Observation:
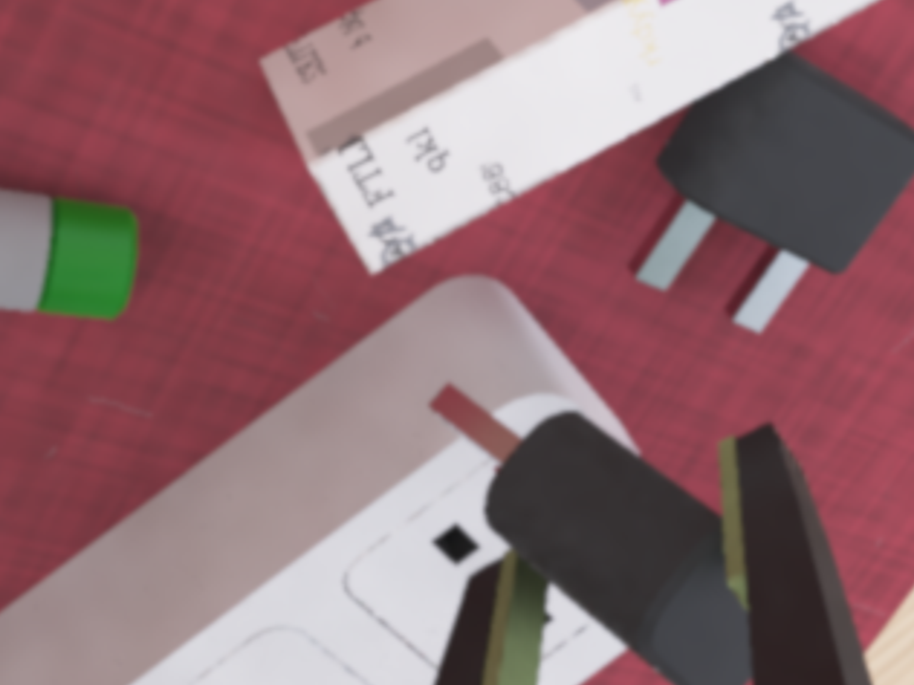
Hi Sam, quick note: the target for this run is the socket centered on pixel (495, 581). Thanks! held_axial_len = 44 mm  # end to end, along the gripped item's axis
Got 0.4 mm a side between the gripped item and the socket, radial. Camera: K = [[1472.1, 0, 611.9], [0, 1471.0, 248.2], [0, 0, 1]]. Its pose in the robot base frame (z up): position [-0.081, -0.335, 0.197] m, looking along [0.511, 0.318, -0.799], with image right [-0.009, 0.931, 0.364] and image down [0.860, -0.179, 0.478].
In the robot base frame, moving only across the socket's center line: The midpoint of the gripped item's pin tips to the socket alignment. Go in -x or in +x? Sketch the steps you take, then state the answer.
Move right ≈ -6.7 mm, along [-0.30, 0.96, 0.00]
Move away from the camera ≈ 37.3 mm, along [0.96, 0.30, 0.00]
x: -6.7 × -0.3 + 37.3 × 0.96 = 37.8 mm
Final answer: +x
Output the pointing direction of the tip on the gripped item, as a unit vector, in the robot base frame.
[-0.12, -0.42, -0.90]
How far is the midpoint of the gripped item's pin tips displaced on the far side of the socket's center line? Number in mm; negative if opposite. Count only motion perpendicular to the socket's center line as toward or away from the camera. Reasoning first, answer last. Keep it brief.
Tip at [478, 435], socket at [495, 581]
Gap along the axis ≈ 11.1 mm
Pushed straight in, it lands at [454, 389]
Its miss has a component of 190.2 px toward the camera
Scale that way ≈ 5.1 px/mm
Offset = 190.2 / 5.1 = 37.3 mm
Final answer: -37.3
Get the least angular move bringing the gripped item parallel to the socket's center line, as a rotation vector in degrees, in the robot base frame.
[25, -7, 0]
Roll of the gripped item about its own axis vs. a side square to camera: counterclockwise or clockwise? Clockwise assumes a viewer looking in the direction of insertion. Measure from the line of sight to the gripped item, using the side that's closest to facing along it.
clockwise
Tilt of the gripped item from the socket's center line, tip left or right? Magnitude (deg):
left, 21°
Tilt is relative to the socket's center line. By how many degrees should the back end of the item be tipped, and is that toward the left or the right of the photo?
21°, toward the left.
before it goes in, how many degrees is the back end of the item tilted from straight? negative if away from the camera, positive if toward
-15°
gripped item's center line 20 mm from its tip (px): [584, 518]
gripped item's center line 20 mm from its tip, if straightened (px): [525, 529]
